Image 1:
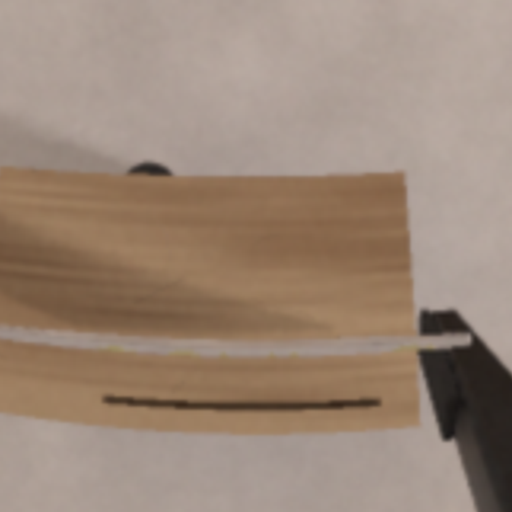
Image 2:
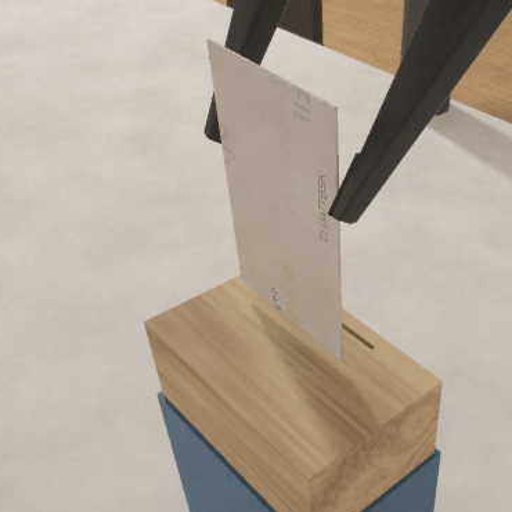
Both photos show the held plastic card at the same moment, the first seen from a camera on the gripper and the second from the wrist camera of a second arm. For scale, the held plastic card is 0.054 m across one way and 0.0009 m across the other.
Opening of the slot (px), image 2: x=320, y=308
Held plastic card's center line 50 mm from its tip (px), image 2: x=277, y=191
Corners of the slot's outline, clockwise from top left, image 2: x=272, y=275, x=276, y=273, x=374, y=346, x=370, y=349
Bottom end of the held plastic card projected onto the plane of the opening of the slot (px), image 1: x=238, y=341
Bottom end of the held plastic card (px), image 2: x=289, y=317
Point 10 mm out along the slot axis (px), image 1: x=236, y=412
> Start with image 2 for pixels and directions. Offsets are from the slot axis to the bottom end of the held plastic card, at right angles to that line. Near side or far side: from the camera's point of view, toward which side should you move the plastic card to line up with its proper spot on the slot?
Far side
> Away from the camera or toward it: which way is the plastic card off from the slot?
toward
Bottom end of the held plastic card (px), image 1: x=237, y=342
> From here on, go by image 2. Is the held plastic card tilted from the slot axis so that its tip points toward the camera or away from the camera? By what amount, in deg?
Away, 2°
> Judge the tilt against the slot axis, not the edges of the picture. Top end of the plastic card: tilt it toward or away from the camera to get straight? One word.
away
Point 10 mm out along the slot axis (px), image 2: x=319, y=286
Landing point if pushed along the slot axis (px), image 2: x=290, y=326
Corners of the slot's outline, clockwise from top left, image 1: x=104, y=395, x=378, y=397, x=378, y=406, x=104, y=403
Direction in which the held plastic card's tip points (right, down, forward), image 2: [-0.05, 0.74, 0.67]
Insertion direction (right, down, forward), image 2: [-0.05, 0.76, 0.65]
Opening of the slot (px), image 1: x=239, y=406
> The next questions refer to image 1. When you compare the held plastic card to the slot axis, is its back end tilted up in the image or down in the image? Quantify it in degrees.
Up, 1°
